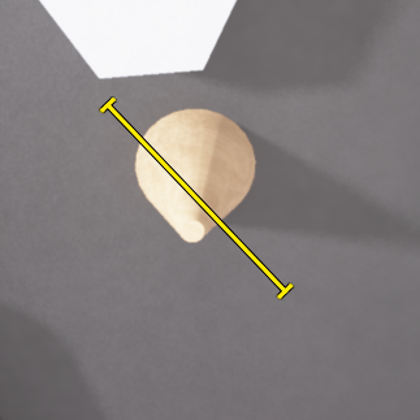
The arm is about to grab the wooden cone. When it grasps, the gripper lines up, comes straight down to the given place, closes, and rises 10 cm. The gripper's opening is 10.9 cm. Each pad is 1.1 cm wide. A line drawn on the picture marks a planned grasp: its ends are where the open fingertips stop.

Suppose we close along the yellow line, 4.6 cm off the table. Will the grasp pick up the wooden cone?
Yes.
